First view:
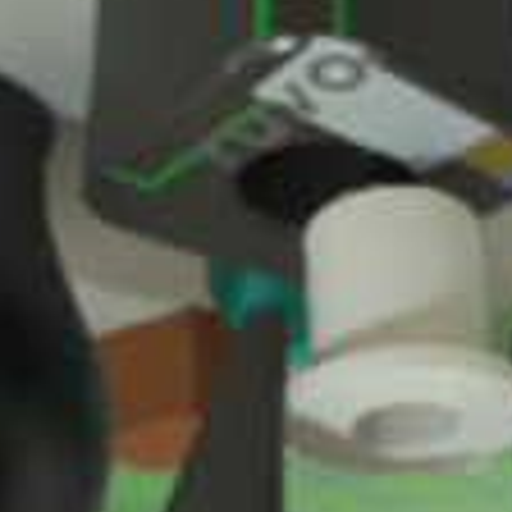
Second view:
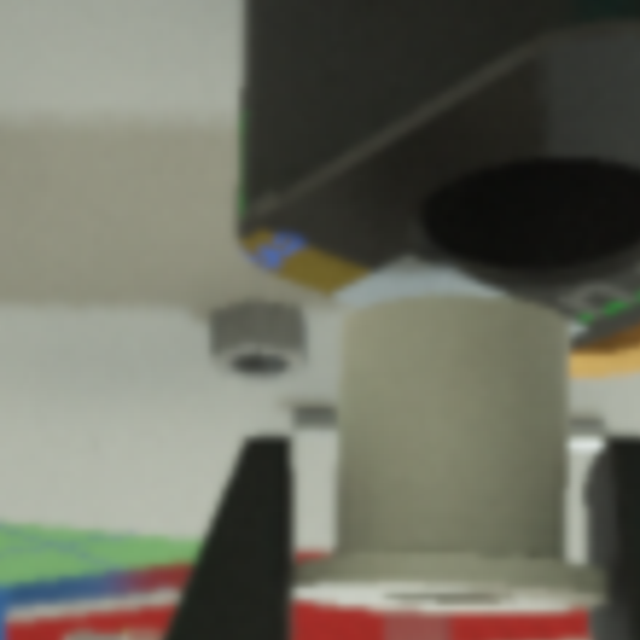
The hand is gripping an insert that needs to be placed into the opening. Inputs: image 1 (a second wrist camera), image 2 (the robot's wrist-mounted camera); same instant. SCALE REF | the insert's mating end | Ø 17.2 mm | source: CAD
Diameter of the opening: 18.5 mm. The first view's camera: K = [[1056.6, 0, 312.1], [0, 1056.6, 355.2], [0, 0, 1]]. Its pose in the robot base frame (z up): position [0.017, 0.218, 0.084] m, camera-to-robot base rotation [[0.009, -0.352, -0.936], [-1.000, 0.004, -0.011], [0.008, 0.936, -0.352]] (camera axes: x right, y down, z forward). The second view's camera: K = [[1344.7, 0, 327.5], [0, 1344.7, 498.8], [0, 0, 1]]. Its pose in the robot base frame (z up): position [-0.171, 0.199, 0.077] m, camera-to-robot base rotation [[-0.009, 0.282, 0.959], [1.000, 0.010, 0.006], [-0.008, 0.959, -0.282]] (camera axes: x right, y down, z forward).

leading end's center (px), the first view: [391, 239]
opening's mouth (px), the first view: [324, 195]
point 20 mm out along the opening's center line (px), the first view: [326, 374]
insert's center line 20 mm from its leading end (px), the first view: [406, 421]
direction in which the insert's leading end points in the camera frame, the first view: [-0.03, -0.88, 0.47]
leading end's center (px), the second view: [454, 329]
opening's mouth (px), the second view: [544, 228]
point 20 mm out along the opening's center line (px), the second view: [554, 484]
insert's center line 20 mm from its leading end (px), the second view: [448, 592]
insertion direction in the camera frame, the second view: [0.01, -0.96, 0.28]
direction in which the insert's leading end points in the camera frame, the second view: [0.03, -0.99, 0.15]
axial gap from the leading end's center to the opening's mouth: 0.68 cm
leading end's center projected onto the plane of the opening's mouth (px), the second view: [452, 247]
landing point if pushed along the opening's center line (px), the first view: [388, 179]

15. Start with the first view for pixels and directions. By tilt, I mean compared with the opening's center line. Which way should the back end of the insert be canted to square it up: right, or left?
It should be canted left.

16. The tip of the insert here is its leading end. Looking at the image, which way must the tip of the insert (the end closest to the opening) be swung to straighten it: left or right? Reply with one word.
right

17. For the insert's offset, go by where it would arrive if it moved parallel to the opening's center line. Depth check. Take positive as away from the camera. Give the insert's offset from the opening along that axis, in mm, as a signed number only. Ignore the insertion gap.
-2.8

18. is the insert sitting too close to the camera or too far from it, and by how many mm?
too close to the camera, 2.8 mm

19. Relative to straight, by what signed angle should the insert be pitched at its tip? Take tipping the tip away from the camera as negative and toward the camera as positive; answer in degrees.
+7°

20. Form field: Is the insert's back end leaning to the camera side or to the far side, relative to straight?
The back end leans 7° to the camera side.

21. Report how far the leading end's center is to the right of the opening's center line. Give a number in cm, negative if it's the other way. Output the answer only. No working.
0.67

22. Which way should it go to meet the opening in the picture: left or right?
Left

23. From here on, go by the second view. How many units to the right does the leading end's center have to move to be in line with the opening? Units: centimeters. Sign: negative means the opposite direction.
0.69

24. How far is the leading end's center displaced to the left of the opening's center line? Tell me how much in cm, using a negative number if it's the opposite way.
0.69
